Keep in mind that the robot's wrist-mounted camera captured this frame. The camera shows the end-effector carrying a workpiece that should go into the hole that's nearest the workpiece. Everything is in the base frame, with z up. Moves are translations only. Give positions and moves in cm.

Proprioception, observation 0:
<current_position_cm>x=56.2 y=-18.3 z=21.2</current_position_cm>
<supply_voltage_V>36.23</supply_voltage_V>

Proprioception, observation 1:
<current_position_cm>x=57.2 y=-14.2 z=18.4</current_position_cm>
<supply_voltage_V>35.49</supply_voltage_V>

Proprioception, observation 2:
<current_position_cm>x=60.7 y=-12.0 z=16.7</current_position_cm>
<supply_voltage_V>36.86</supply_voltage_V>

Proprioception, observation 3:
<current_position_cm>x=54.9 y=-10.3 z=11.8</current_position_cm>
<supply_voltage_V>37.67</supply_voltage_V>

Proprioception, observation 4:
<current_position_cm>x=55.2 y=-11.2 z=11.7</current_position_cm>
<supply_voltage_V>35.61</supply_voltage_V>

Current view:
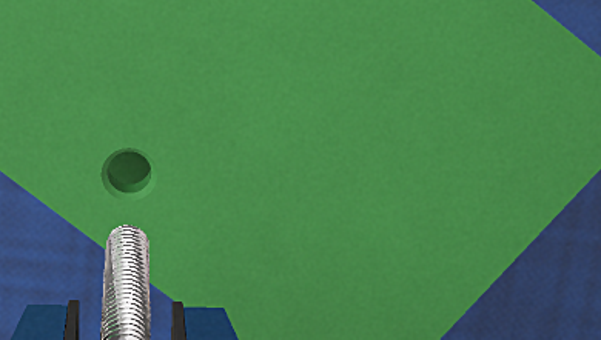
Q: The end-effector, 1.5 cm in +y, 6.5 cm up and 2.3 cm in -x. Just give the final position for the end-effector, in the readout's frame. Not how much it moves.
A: x=52.9 y=-9.7 z=18.2
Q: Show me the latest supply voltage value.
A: 35.61 V
